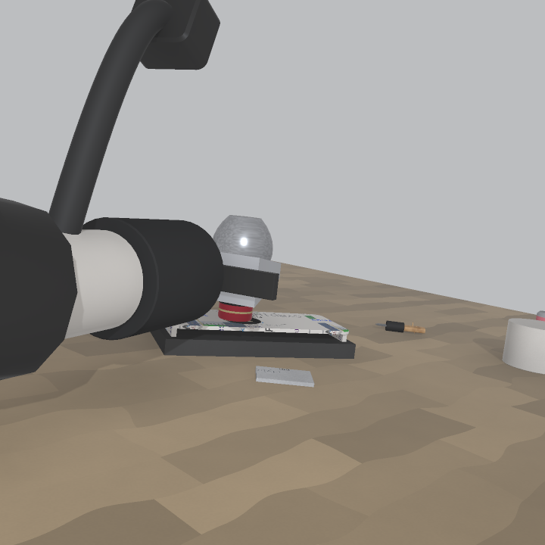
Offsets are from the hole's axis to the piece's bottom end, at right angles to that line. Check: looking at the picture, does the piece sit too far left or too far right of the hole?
Too far left

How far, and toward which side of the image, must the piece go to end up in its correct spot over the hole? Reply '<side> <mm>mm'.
right 4.6mm
